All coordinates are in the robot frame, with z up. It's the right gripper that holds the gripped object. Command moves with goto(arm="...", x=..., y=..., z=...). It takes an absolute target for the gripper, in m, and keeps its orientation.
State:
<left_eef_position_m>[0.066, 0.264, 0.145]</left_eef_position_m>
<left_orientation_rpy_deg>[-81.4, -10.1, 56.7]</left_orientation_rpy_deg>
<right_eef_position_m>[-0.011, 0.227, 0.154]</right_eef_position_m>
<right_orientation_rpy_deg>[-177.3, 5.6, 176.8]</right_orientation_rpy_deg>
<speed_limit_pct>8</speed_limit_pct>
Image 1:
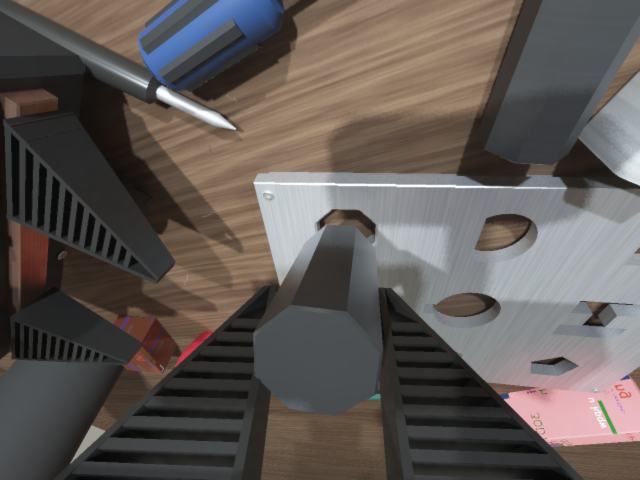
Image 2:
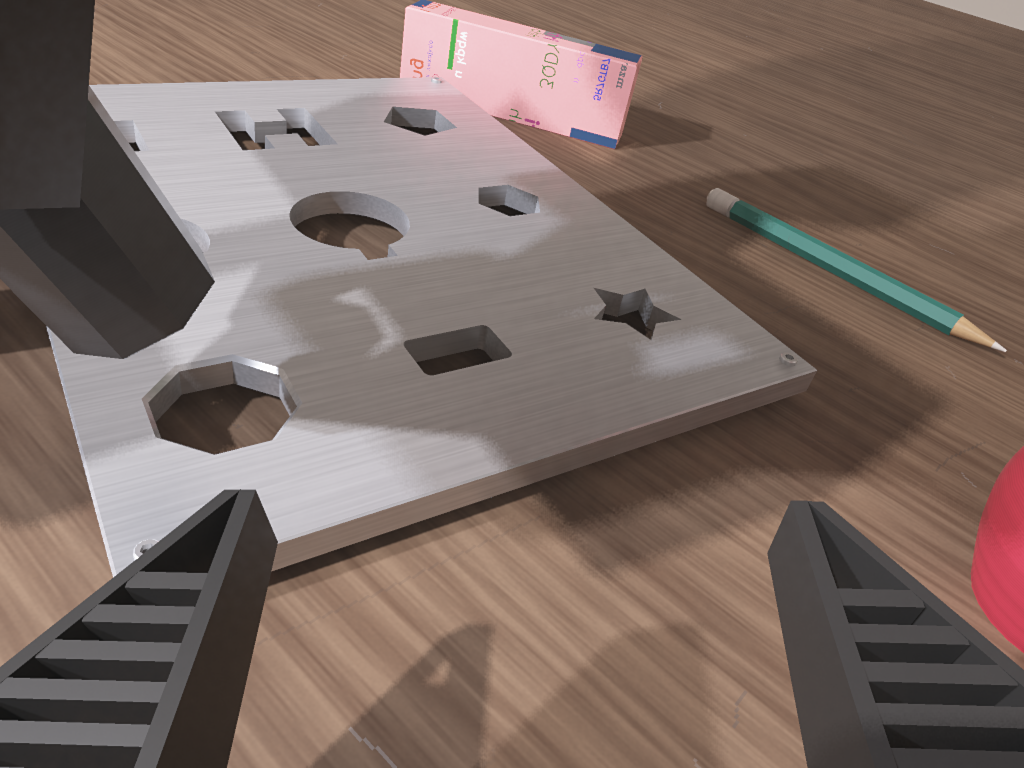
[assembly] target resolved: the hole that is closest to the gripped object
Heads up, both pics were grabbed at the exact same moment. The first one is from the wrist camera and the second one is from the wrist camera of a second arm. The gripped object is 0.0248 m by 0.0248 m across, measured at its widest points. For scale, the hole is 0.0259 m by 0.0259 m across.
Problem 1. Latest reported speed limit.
8%
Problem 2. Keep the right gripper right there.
goto(arm="right", x=-0.011, y=0.227, z=0.154)
